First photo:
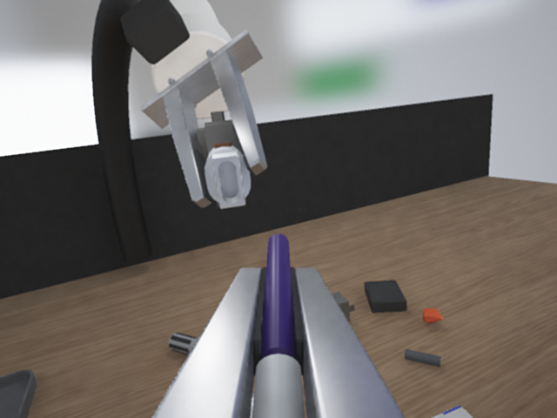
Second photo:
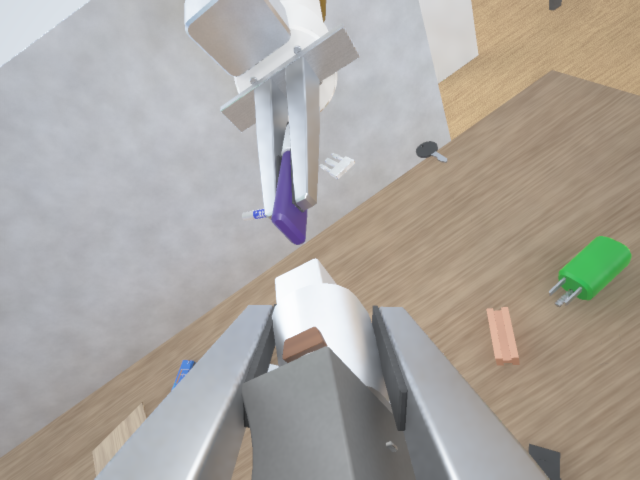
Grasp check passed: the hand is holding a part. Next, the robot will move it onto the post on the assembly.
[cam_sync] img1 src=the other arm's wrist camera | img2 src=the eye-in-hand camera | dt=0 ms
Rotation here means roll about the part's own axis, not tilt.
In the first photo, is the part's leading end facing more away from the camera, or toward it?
Toward

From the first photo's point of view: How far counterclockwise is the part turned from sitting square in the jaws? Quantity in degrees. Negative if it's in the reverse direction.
-28

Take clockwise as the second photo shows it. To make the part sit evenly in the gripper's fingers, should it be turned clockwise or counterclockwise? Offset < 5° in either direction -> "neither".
Clockwise
